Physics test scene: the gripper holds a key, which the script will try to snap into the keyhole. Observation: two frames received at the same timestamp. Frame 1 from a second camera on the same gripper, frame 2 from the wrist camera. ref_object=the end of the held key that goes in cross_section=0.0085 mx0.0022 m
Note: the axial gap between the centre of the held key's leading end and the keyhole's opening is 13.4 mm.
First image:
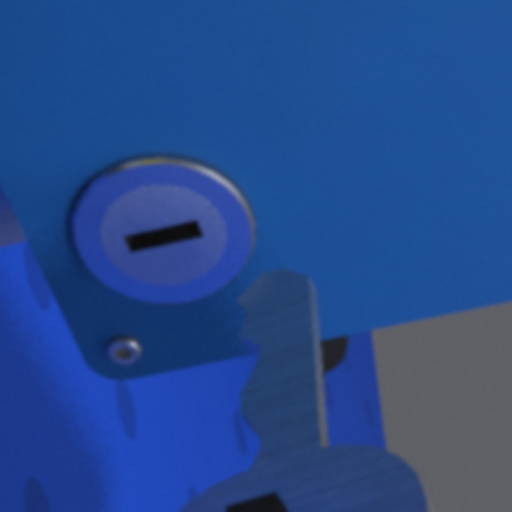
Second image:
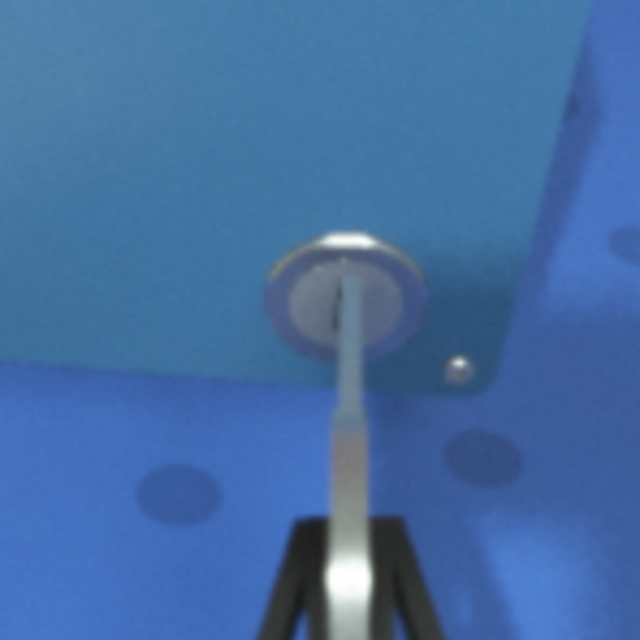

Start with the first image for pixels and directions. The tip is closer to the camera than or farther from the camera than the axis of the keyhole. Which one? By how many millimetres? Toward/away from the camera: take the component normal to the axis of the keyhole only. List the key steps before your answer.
The first image: tip at (274, 278), keyhole at (163, 236)
The second image: tip at (351, 290), keyhole at (345, 305)
Let g be the gap along the axis, d the offset away from the first image's camera, and s the offset to the right in the first image
s ≈ 12.5 mm
In the first image it looks 3.7 mm out along the axis: 0.62 g + 0.79 d - 0.04 s = 3.7
In the second image it looks 0.6 mm across the axis (right is positive): 0.91 d + 0.42 s = 0.6
Solving: g = 13.3 mm, d = -5.1 mm
Answer: closer, 5.1 mm

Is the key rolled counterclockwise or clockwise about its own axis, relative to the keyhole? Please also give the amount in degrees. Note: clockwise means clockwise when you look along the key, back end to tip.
counterclockwise, 7°

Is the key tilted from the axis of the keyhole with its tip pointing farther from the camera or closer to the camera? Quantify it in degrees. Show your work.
If it were straight, the key would be seen about 39° from end-on
It's seen about 38° from end-on
Its back end leans 39 - 38 = 1° closer to the camera, so its tip points farther from the camera
Answer: farther, 1°

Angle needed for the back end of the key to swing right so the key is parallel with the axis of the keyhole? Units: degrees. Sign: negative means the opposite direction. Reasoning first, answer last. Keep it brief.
Tip at (274, 278)
30 mm back along its center line: (283, 473)
If it were straight, that would be at (276, 478)
The difference has a component of 6.6 px right
At about 10.52 px/mm, that's 6.6 / 10.52 = 0.6 mm
Its back end leans asin(0.6 / 30) = 1° that way, so its tip points left
Answer: -1

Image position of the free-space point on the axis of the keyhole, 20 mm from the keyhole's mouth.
(155, 351)

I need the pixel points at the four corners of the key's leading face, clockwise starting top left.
(259, 275), (281, 267), (289, 282), (267, 289)

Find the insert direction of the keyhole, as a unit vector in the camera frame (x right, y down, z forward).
[-0.01, -0.71, 0.71]

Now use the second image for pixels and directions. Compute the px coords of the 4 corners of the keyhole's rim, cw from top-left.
(339, 277), (360, 279), (351, 332), (331, 330)

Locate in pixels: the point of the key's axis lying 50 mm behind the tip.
(349, 620)

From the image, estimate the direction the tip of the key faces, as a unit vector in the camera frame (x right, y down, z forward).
[0.00, -0.69, 0.73]

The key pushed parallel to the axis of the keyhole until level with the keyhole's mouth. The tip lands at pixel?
(349, 220)

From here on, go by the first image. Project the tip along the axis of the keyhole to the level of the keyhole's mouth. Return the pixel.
(273, 203)

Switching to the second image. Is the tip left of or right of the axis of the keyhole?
right

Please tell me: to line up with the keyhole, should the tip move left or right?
left

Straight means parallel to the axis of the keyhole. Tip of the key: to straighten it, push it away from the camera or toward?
Toward

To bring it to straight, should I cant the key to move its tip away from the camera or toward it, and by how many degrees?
Tip toward the camera, 2°

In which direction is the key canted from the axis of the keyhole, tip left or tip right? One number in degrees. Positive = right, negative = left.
1
